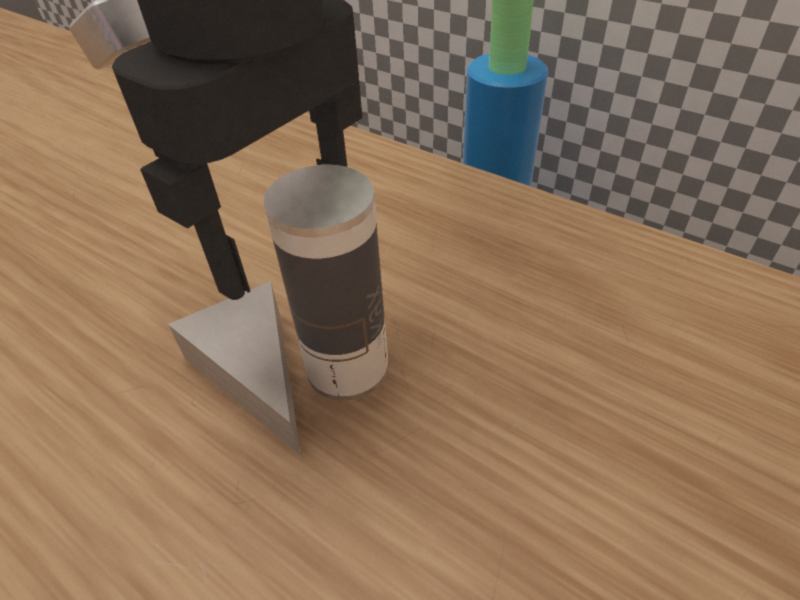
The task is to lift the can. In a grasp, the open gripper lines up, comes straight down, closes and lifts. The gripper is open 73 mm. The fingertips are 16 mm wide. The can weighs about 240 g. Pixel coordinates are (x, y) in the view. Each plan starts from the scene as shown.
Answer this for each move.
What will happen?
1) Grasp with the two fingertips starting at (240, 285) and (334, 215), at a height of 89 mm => A finger catches its edge, and pushes it aside.
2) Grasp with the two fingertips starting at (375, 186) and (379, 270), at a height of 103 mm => It slips out as the fingers close.
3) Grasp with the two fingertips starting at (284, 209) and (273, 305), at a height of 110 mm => It slips out as the fingers close.
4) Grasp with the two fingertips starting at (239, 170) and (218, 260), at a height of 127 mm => The fingers miss it, and close on air.
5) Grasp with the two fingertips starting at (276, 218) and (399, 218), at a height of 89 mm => The fingers miss it, and close on air.
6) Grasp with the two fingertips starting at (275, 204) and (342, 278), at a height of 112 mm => It's held firmly, and lifts cleanly.
